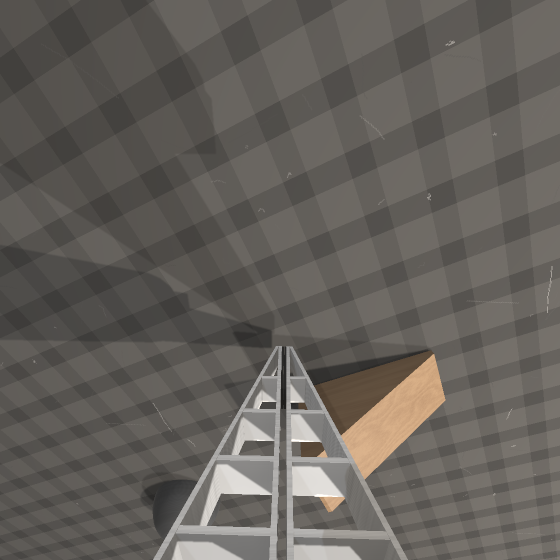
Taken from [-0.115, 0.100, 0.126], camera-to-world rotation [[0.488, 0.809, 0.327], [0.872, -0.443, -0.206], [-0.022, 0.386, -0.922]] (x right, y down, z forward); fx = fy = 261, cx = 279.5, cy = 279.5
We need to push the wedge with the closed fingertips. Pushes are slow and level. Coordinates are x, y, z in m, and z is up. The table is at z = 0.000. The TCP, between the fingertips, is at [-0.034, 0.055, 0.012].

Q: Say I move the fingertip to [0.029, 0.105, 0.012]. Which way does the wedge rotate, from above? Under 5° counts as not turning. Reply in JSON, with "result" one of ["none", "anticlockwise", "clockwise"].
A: {"result": "clockwise"}
